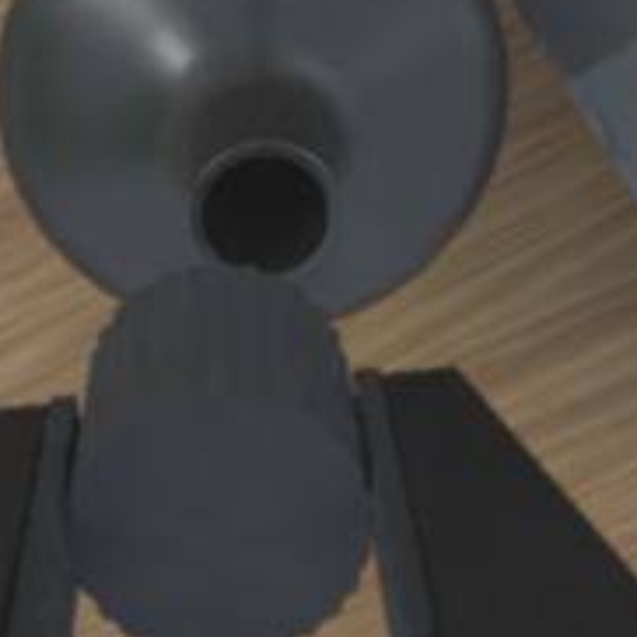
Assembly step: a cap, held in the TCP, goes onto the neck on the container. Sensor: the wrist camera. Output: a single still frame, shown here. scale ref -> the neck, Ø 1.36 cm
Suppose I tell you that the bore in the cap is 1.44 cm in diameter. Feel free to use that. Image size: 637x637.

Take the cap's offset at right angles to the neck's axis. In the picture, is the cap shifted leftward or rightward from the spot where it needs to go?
It's shifted leftward.

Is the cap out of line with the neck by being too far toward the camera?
No
